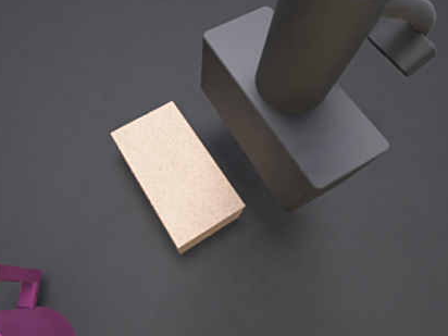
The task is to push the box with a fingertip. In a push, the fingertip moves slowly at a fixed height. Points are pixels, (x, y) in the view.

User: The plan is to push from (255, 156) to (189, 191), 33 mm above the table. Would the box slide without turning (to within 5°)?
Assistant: No.
